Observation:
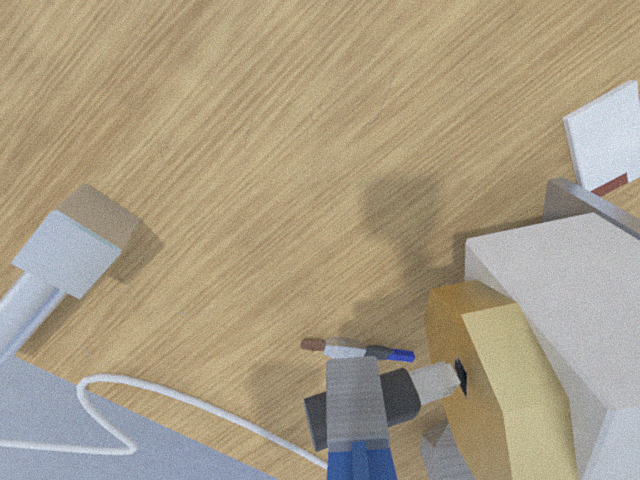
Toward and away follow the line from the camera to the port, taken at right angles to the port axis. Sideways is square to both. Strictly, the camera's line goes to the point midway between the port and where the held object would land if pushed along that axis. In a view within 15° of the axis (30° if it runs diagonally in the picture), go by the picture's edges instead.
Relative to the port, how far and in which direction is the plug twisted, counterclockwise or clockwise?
It's twisted 19.6° clockwise.

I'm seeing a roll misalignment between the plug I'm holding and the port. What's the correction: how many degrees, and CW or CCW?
19.6° CCW

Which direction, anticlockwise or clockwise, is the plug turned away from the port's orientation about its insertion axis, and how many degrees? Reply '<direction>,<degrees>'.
clockwise,19.6

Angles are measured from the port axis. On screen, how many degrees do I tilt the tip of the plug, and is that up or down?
5.1°, down

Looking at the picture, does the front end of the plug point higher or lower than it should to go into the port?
higher

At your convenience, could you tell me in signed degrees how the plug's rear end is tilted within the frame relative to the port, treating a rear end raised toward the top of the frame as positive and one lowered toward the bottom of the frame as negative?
-5.1°

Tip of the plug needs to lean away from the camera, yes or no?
No

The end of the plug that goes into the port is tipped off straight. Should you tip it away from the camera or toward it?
toward
